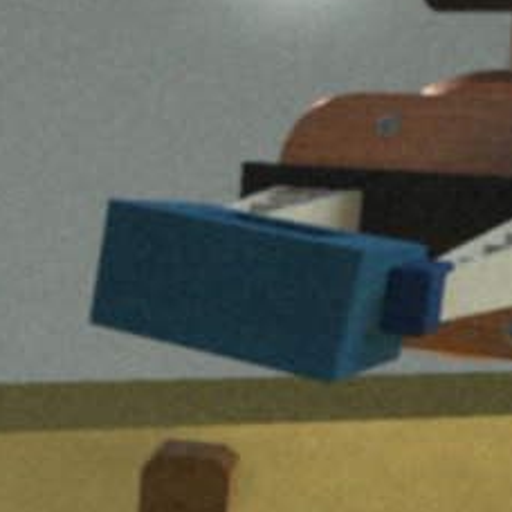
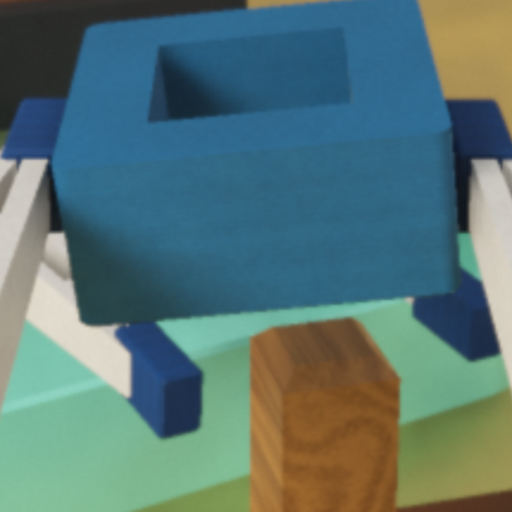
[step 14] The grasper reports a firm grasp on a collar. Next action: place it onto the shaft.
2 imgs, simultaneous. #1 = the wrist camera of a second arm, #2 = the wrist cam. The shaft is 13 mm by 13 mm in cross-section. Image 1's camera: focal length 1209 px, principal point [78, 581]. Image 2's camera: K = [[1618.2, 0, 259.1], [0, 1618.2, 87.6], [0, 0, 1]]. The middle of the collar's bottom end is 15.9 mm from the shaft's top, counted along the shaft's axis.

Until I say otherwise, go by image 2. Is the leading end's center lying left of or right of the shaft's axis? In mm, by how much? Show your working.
Leading end at [268, 221], shaft at [323, 340]
Gap along the axis ≈ 15.9 mm
Pushed straight on, it lands at [267, 359]
Its miss has a component of 55.9 px left
Scale that way ≈ 9.4 px/mm
Offset = 55.9 / 9.4 = 5.9 mm
Answer: Left, 5.9 mm
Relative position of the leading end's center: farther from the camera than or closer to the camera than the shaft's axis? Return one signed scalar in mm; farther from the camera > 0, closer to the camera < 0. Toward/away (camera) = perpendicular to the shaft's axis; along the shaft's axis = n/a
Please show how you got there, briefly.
Image 2: leading end at [268, 221], shaft at [323, 340]
Image 1: leading end at [249, 341], shaft at [192, 448]
Let g be the gap along the axis, d the offset away from image 2's camera, and s the offset to the right in image 2
s ≈ -5.9 mm
In image 2 it looks 11.9 mm out along the axis: 0.88 g + 0.48 d + 0.01 s = 11.9
In image 1 it looks 15.7 mm out along the axis: 0.97 g - 0.24 d + 0.1 s = 15.7
Solving: g = 15.8 mm, d = -4.0 mm
Answer: -4.0
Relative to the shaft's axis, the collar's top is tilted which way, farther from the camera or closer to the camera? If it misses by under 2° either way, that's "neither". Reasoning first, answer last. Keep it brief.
If it were straight, the collar would be seen about 66° from end-on
It's seen about 62° from end-on
Its top leans 66 - 62 = 4° closer to the camera, so its leading end points farther from the camera
Answer: Closer
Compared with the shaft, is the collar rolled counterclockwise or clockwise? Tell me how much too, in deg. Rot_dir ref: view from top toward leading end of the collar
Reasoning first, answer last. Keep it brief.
Across its leading end, its midline runs from [94, 237] to [442, 204]
Matched to the shaft, that would run from [96, 259] to [432, 183]
So it's rolled about 15° clockwise
Answer: Clockwise, 15°
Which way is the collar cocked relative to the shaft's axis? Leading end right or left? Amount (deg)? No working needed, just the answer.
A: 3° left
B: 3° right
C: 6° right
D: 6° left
C
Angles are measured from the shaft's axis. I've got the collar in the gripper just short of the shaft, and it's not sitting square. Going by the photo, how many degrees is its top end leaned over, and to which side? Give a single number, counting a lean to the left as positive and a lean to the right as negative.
6°
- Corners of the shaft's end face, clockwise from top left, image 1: [167, 438], [226, 444], [218, 459], [157, 453]
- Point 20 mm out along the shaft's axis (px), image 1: [202, 311]
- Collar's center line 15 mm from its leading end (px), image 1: [272, 235]
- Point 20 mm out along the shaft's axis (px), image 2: [326, 168]
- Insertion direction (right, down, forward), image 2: [0.00, 0.94, 0.34]
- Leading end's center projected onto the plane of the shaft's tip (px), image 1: [240, 449]
